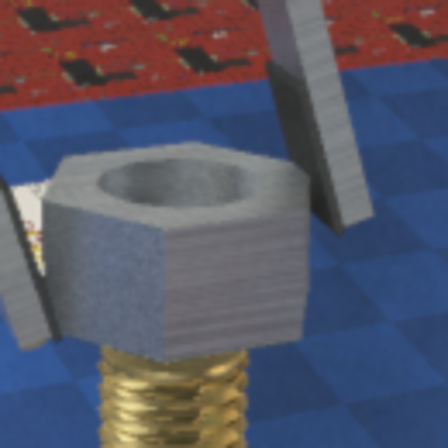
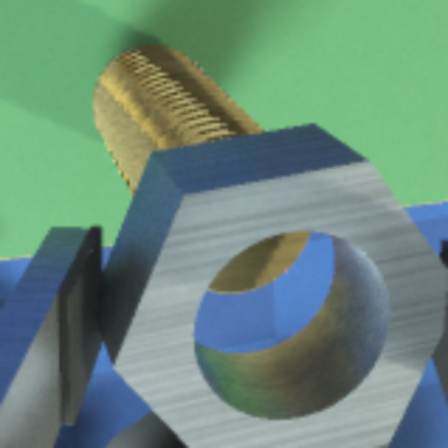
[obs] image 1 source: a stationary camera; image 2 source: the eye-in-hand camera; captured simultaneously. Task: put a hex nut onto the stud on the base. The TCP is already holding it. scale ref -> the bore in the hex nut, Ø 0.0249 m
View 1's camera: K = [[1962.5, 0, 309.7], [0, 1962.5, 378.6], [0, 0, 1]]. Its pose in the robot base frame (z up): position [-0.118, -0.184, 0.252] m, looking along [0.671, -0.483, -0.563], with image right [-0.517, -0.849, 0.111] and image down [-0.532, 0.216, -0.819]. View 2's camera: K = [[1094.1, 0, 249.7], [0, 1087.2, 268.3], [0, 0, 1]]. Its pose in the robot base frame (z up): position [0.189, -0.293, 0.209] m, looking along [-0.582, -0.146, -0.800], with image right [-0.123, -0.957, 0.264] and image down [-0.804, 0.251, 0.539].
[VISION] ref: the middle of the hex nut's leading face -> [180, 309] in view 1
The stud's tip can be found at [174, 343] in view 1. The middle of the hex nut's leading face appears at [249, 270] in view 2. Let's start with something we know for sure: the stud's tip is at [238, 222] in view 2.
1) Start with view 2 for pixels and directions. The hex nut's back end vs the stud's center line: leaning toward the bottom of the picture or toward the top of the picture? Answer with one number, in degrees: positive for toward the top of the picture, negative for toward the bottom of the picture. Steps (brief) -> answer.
Leading end at [249, 270]
20 mm back along its center line: [293, 327]
If it were straight, that would be at [292, 334]
The difference has a component of 6.8 px toward the top of the picture
At about 7.35 px/mm, that's 6.8 / 7.35 = 0.9 mm
Its back end leans asin(0.9 / 20) = 3° that way, so its leading end points toward the bottom of the picture
Answer: 3

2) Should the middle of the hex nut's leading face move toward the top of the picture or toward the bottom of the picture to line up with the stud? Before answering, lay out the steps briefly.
Leading end at [249, 270], stud at [238, 222]
Gap along the axis ≈ 7.7 mm
Pushed straight on, it lands at [235, 250]
Its miss has a component of 27.8 px toward the bottom of the picture
Scale that way ≈ 6.46 px/mm
Offset = 27.8 / 6.46 = 4.3 mm
Answer: up

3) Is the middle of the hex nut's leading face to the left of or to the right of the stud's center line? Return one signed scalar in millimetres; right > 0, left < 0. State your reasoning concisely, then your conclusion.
Leading end at [249, 270], stud at [238, 222]
Gap along the axis ≈ 7.7 mm
Pushed straight on, it lands at [235, 250]
Its miss has a component of 3.6 px left
Scale that way ≈ 6.81 px/mm
Offset = 3.6 / 6.81 = 0.5 mm
Answer: -0.5
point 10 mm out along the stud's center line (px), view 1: [174, 285]
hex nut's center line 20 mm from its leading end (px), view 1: [180, 185]
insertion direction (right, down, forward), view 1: [-0.04, 0.90, 0.43]
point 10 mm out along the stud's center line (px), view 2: [257, 247]
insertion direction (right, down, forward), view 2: [-0.26, -0.38, 0.89]
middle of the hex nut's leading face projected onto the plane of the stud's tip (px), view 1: [179, 355]

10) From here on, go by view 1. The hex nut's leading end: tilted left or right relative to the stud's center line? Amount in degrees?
right, 1°

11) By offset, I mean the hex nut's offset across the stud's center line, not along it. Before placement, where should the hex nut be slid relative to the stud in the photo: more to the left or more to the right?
It should be slid more to the left.

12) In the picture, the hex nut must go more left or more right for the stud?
More left
